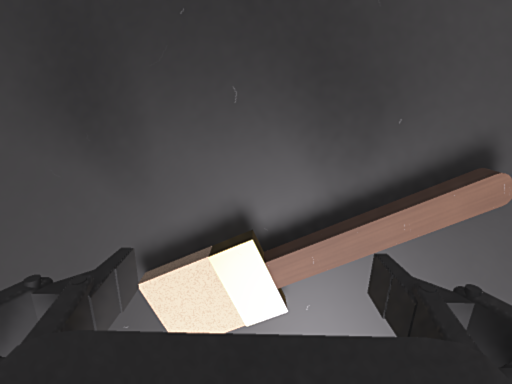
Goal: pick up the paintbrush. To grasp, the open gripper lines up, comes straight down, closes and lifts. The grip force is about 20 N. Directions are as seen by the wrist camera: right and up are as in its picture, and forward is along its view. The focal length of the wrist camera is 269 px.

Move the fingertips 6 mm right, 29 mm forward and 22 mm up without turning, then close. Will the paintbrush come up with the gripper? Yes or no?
No

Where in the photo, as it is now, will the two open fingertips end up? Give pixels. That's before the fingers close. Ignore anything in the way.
(170, 212) and (358, 217)

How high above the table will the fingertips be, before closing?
4 mm

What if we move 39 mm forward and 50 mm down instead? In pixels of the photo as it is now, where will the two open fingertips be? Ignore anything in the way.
(166, 335) and (341, 339)

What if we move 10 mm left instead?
(114, 268) and (348, 273)

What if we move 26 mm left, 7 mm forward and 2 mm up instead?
(88, 260) and (308, 265)

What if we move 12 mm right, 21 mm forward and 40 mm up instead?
(178, 178) and (376, 183)

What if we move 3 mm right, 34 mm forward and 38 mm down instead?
(169, 317) and (350, 321)

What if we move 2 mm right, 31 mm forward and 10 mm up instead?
(165, 233) and (349, 237)

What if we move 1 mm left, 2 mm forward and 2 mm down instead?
(136, 271) and (365, 276)

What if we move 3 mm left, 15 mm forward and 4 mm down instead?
(143, 267) and (351, 272)
